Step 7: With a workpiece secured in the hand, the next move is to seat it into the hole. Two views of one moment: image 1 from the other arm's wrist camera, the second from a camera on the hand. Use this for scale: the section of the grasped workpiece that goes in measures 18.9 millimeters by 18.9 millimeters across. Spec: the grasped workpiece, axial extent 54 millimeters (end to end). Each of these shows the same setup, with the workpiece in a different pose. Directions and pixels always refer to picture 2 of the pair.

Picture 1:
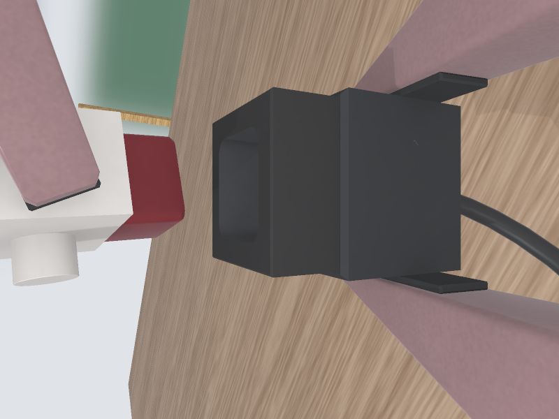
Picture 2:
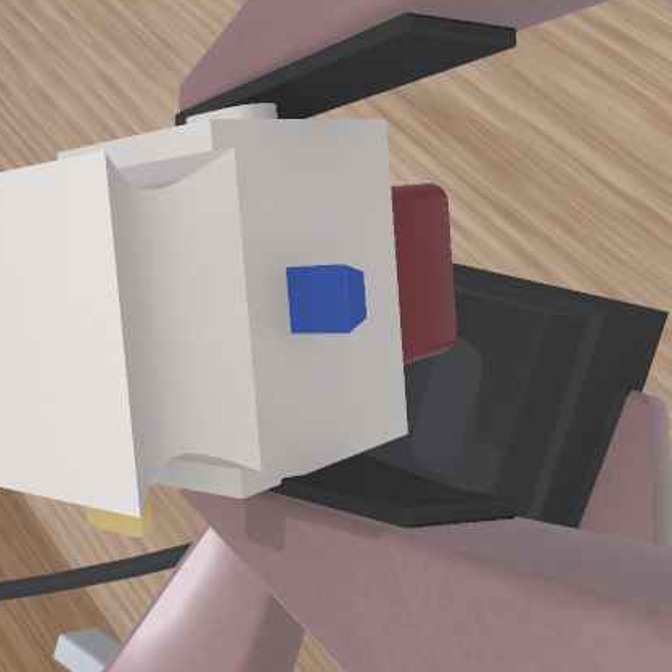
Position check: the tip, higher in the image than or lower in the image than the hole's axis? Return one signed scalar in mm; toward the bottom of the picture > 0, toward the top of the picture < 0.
-16

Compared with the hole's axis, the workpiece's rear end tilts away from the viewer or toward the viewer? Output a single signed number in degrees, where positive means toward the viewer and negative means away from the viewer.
-5

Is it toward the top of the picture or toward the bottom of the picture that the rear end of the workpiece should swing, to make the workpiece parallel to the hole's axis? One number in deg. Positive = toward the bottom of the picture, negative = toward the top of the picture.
-8

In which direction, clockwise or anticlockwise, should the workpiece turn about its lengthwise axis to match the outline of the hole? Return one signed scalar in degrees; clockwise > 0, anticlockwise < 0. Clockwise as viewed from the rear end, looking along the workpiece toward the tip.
16

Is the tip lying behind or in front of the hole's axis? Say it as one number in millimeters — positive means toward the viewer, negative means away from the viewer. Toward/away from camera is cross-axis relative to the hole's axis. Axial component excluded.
5

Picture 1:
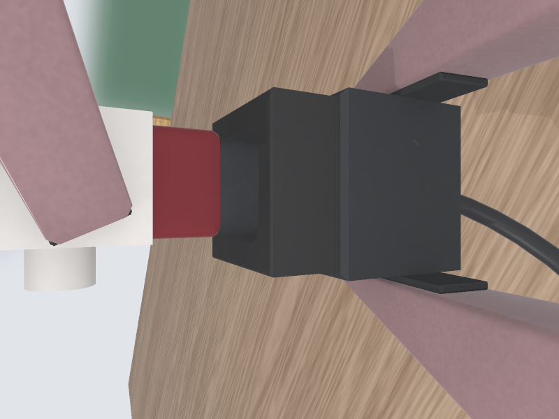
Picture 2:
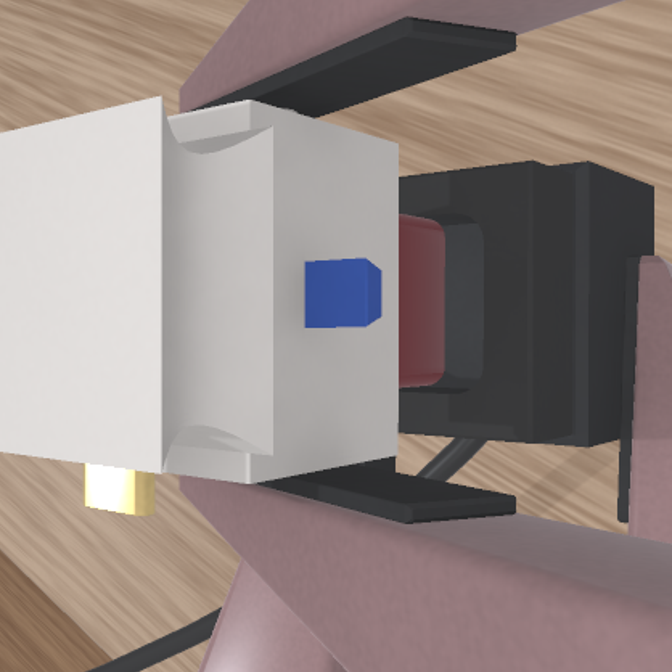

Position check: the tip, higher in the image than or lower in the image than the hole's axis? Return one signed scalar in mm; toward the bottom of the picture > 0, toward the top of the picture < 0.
0

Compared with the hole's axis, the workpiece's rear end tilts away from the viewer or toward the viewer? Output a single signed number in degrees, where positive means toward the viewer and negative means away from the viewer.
0

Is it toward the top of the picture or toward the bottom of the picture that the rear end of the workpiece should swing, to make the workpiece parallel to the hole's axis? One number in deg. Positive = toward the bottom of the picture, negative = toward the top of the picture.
0

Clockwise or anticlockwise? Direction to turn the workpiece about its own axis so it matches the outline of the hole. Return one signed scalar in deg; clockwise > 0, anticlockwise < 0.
0

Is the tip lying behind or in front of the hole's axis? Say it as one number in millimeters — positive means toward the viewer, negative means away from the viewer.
0

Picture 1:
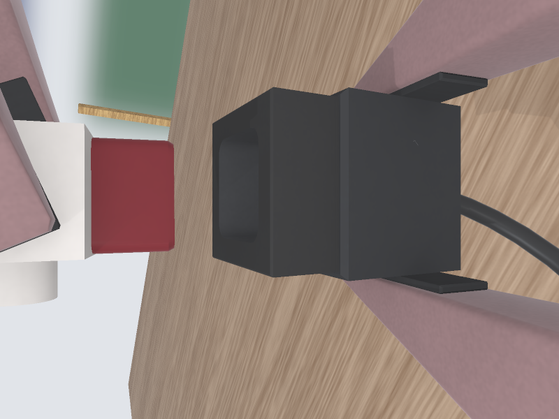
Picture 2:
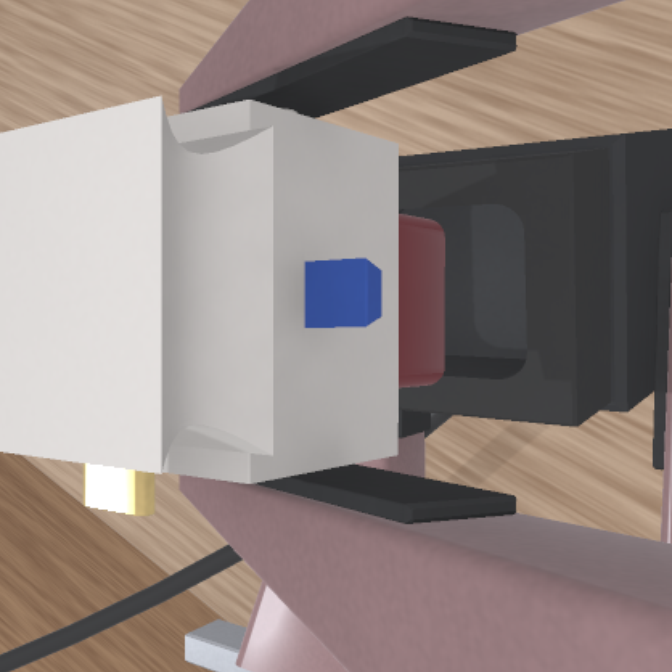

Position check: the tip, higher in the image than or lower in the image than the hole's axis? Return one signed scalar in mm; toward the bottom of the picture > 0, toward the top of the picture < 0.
-1

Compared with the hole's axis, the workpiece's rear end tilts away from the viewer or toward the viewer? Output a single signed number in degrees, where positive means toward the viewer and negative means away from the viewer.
3

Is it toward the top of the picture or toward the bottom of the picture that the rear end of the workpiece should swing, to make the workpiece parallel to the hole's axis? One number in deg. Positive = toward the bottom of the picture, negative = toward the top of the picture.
10

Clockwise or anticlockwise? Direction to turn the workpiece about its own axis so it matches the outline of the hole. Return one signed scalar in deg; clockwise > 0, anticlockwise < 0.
2

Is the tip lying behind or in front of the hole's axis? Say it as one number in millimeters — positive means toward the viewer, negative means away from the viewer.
-2
